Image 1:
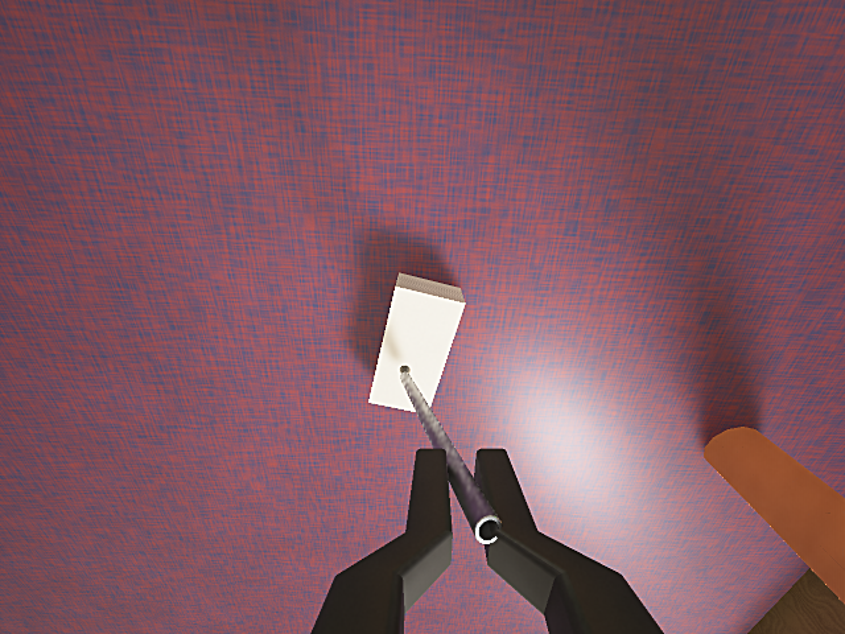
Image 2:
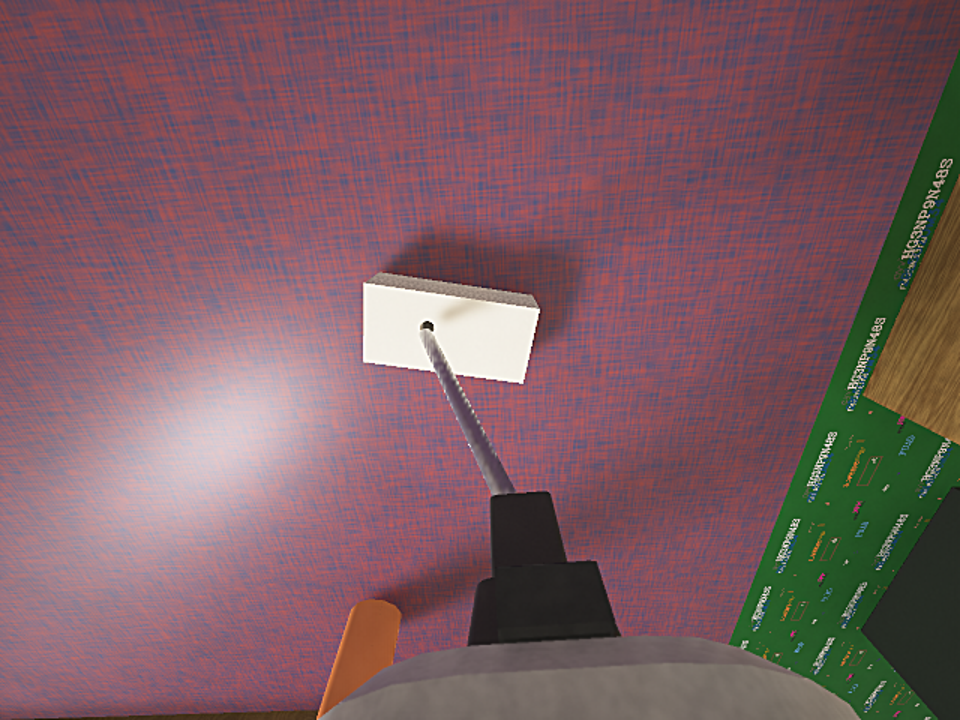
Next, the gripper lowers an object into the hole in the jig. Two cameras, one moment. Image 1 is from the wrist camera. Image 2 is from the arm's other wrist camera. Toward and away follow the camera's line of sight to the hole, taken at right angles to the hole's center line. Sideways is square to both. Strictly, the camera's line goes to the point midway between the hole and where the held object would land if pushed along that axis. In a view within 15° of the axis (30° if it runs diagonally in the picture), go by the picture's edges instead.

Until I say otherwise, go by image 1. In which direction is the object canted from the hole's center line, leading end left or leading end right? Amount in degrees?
Left, 9°
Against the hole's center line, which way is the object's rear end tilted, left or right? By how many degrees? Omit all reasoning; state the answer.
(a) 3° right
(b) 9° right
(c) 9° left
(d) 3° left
b
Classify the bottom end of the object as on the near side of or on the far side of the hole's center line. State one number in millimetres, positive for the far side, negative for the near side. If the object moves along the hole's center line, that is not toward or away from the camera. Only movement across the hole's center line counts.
-0.2
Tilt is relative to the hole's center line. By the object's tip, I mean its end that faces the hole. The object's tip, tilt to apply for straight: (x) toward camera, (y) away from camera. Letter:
x
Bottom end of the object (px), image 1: x=405, y=377
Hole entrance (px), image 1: x=404, y=369
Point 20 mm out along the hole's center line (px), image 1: x=402, y=387
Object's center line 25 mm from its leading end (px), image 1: x=411, y=388
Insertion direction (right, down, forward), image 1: [0.00, -0.41, 0.91]
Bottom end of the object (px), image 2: x=425, y=334
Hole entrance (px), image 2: x=427, y=327
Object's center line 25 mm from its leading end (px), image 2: x=438, y=360
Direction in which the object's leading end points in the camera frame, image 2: [-0.36, -0.53, 0.77]
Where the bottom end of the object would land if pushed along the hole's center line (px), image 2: x=427, y=328
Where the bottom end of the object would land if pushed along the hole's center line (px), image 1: x=405, y=369
